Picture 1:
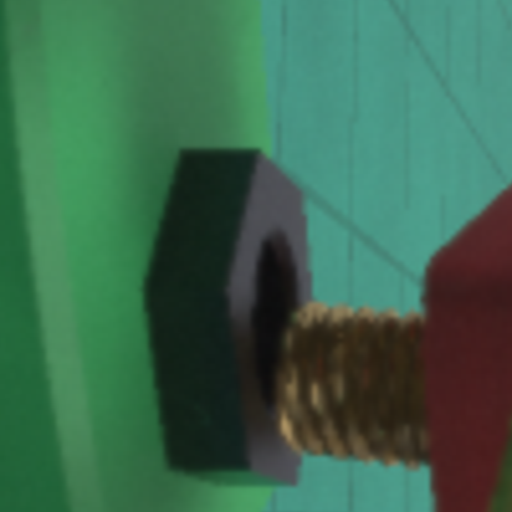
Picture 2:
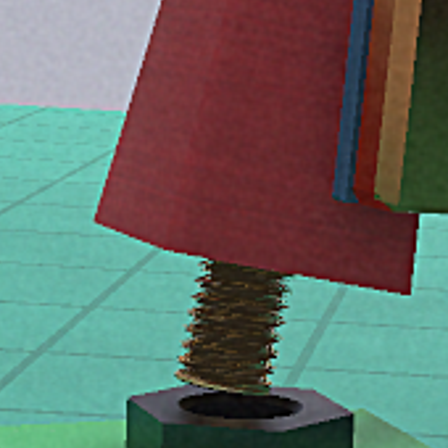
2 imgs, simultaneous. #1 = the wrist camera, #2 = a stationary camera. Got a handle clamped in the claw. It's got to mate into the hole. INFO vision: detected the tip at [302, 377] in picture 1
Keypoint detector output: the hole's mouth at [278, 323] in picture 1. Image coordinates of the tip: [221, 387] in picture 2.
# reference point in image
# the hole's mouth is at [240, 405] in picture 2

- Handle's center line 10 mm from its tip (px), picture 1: [451, 394]
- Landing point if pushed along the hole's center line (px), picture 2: [221, 397]
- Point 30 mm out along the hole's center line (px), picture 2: [253, 99]
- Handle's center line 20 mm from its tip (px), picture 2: [263, 189]

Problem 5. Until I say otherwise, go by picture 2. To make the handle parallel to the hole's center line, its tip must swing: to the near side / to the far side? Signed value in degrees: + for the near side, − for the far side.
-6

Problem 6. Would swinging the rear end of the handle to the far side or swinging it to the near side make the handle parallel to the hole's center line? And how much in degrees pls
Near side, 6°
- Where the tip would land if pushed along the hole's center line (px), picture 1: [286, 376]

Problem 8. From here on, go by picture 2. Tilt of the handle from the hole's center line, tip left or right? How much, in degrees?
Left, 9°

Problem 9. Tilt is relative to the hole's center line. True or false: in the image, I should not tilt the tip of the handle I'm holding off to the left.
True

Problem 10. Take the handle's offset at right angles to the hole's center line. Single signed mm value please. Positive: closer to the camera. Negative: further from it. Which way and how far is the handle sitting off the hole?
-3.4

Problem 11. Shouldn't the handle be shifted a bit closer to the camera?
Yes
